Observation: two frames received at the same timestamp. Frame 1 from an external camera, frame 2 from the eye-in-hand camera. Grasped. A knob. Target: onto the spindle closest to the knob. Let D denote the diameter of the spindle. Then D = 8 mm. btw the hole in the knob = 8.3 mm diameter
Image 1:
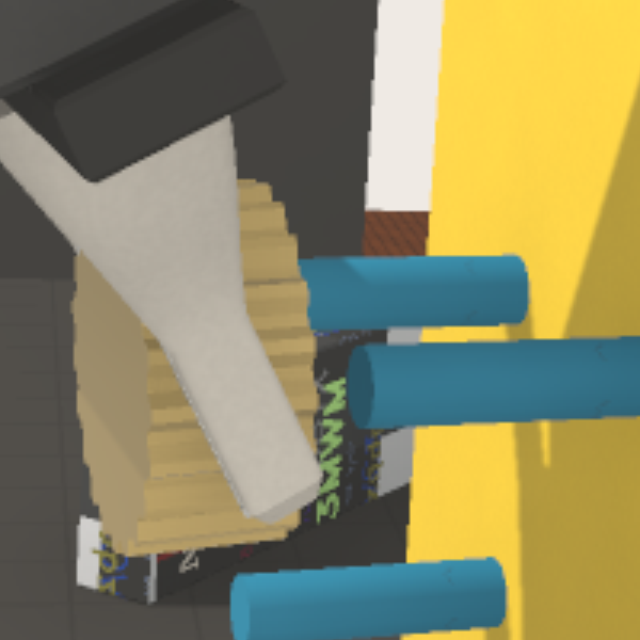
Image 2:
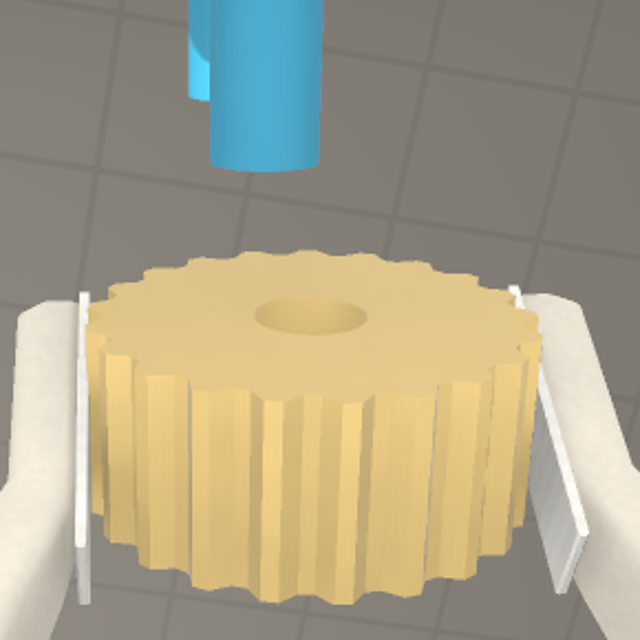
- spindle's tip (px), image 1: (360, 387)
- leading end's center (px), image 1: (265, 357)
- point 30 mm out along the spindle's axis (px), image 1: (47, 399)
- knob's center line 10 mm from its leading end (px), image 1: (159, 366)
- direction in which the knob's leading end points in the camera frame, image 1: [0.93, -0.04, 0.37]
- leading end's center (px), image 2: (310, 315)
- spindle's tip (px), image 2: (264, 161)
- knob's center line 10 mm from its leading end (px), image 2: (306, 439)
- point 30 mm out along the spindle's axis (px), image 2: (258, 532)
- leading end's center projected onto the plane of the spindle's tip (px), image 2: (314, 171)
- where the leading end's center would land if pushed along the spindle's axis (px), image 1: (373, 354)
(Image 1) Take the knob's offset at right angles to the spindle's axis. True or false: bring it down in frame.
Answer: True
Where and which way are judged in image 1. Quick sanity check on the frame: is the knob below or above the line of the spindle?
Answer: Above
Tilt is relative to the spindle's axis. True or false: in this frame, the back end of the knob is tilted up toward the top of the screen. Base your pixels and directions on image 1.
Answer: False
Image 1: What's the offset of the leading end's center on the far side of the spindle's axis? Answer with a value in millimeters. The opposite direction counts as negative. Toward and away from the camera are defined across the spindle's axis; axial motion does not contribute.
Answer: -4.2
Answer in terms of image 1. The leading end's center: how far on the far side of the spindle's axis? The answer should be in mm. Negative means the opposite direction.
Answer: -4.2
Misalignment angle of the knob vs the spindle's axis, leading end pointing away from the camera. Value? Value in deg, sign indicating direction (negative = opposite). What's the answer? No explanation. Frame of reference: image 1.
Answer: -1
